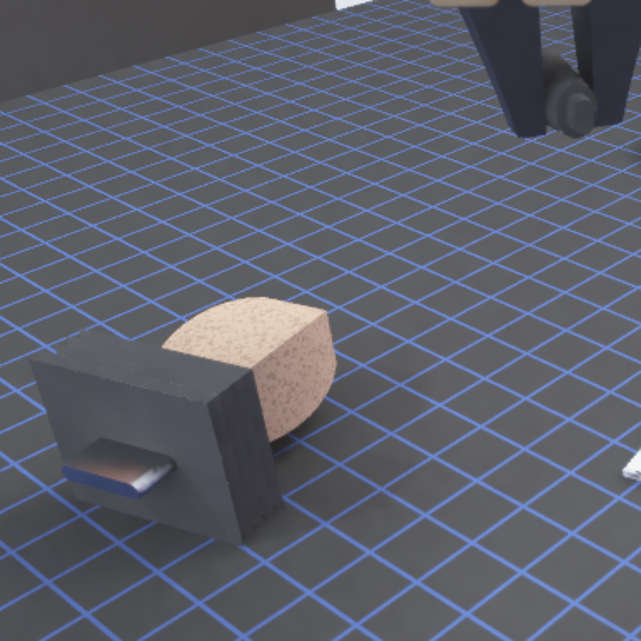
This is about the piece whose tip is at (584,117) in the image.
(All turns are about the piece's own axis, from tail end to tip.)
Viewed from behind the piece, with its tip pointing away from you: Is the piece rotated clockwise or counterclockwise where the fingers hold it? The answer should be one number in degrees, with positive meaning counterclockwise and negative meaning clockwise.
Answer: 8
